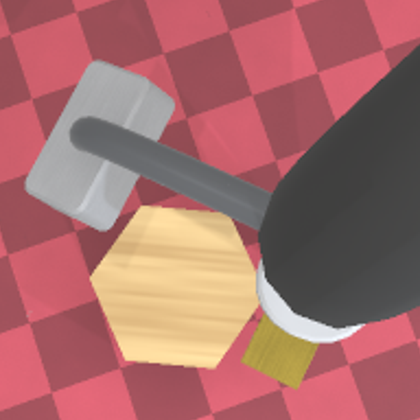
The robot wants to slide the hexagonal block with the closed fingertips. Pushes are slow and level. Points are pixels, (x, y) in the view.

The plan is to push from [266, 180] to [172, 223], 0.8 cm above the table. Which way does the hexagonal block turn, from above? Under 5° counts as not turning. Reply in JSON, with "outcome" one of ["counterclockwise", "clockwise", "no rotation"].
{"outcome": "counterclockwise"}
